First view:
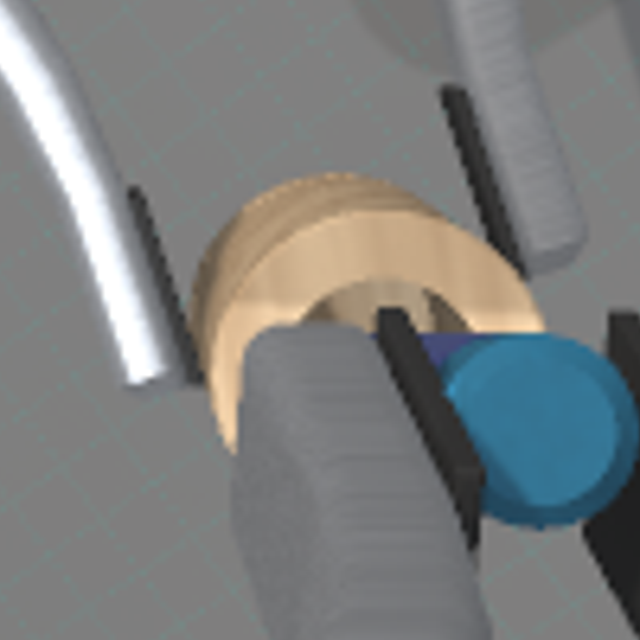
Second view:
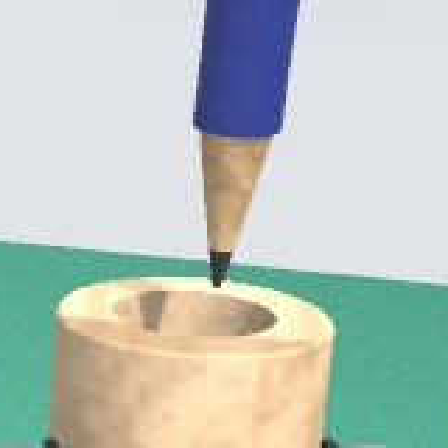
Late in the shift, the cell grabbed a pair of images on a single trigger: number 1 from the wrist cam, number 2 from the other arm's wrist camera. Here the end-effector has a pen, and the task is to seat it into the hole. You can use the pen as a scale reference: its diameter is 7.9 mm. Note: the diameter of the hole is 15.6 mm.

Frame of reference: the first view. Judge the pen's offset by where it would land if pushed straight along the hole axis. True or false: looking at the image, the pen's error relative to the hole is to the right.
False
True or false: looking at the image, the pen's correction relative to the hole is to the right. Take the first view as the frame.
True
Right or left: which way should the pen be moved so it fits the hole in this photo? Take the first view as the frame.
right
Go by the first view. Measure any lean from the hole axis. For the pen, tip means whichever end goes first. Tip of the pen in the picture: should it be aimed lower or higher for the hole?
higher
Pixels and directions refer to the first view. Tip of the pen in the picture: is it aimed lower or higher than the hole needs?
lower
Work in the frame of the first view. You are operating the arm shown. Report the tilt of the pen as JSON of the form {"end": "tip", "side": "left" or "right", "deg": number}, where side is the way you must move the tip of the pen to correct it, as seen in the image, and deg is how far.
{"end": "tip", "side": "left", "deg": 2}
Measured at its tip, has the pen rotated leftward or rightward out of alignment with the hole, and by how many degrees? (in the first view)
Rightward, 2°
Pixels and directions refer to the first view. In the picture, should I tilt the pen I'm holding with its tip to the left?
Yes
